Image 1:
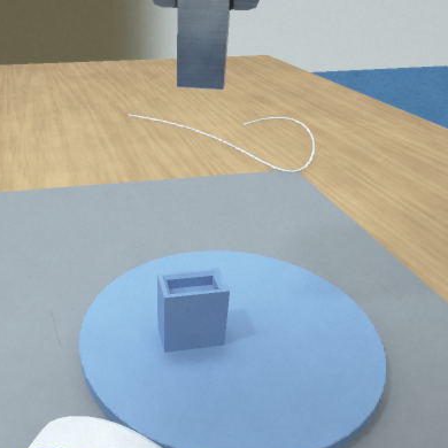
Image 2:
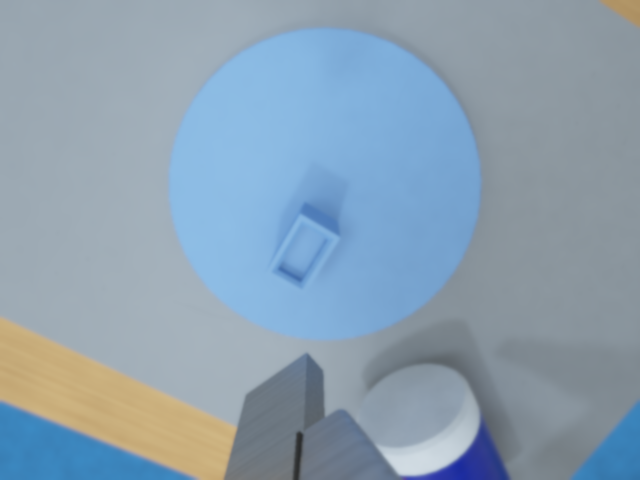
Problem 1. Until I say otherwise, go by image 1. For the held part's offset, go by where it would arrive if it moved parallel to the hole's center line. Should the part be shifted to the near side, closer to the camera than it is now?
No

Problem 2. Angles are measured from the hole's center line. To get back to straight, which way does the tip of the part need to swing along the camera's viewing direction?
Toward the camera

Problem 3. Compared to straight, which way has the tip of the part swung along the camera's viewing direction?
Away from the camera

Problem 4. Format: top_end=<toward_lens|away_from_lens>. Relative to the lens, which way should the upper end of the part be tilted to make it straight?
top_end=away_from_lens
